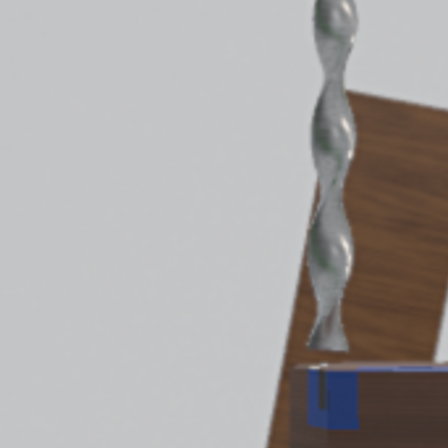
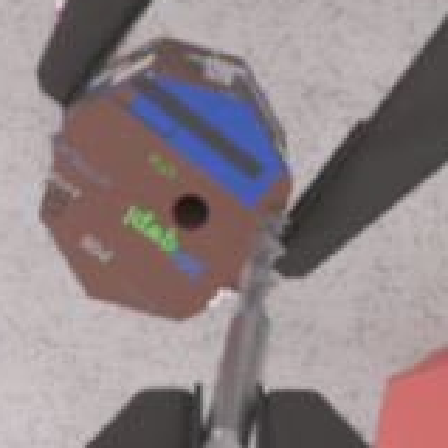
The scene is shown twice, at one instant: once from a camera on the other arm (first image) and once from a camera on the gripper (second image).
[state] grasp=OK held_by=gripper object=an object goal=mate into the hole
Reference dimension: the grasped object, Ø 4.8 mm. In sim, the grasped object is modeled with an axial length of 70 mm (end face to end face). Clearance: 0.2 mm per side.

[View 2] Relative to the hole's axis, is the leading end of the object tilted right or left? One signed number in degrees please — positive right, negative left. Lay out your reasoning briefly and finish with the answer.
Leading end at (273, 218)
50 mm back along its center line: (241, 367)
If it were straight, that would be at (284, 331)
The difference has a component of 42.4 px left
At about 9.3 px/mm, that's 42.4 / 9.3 = 4.6 mm
Its tail end leans asin(4.6 / 50) = 5° that way, so its leading end points right
Answer: 5
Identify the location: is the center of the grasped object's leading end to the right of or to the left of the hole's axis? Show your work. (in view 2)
Leading end at (273, 218), hole at (190, 212)
Gap along the axis ≈ 1.8 mm
Pushed straight in, it lands at (272, 214)
Its miss has a component of 82.6 px right
Scale that way ≈ 7.29 px/mm
Offset = 82.6 / 7.29 = 11.3 mm
Answer: right
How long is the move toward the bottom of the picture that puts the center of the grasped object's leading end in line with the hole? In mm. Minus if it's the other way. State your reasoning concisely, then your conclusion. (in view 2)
Leading end at (273, 218), hole at (190, 212)
Gap along the axis ≈ 1.8 mm
Pushed straight in, it lands at (272, 214)
Its miss has a component of 2.0 px toward the bottom of the picture
Scale that way ≈ 7.09 px/mm
Offset = 2.0 / 7.09 = 0.3 mm
Answer: -0.3
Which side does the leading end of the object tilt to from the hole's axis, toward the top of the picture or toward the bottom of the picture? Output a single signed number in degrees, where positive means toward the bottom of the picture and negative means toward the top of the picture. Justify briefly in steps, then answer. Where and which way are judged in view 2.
Leading end at (273, 218)
50 mm back along its center line: (241, 367)
If it were straight, that would be at (284, 331)
The difference has a component of 38.0 px toward the bottom of the picture
At about 8.81 px/mm, that's 38.0 / 8.81 = 4.3 mm
Its tail end leans asin(4.3 / 50) = 5° that way, so its leading end points toward the top of the picture
Answer: -5
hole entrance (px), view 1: (416, 366)
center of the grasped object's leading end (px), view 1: (328, 350)
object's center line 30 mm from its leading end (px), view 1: (334, 64)
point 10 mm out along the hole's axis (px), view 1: (416, 273)
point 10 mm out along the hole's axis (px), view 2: (188, 230)
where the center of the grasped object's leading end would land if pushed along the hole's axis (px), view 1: (328, 368)
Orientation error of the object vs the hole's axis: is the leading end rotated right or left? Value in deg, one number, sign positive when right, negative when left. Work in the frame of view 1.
-1
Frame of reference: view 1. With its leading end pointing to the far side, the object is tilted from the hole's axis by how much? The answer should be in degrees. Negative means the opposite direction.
-7
